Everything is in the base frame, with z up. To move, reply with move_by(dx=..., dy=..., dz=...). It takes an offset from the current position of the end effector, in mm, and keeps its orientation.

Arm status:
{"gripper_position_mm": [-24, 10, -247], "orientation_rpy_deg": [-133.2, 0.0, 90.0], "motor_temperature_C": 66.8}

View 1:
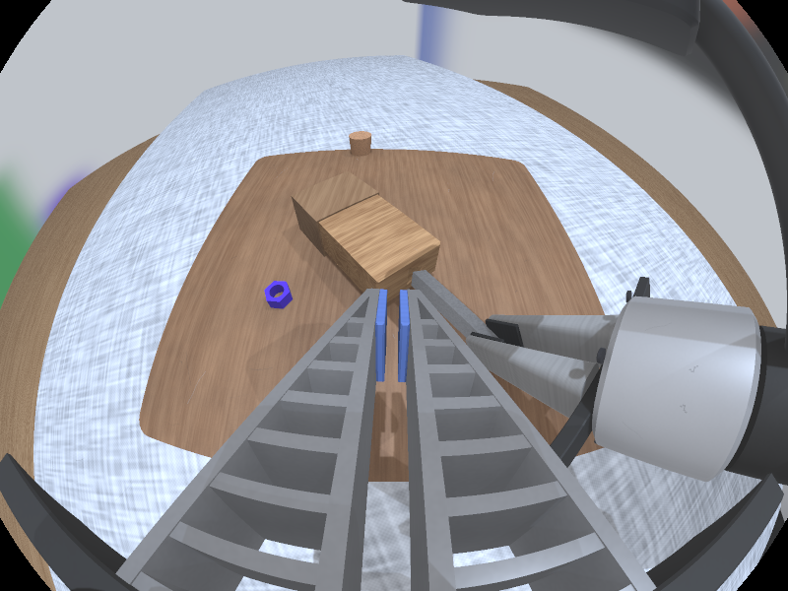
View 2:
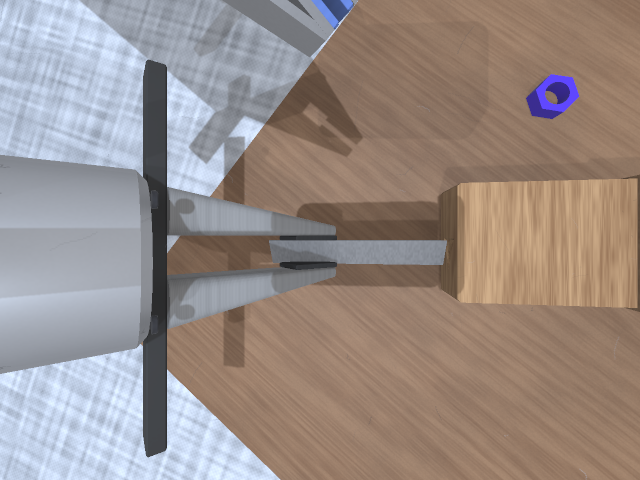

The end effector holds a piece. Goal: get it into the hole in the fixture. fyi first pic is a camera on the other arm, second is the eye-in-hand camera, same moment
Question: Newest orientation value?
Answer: [-133.2, 0.0, 90.0]
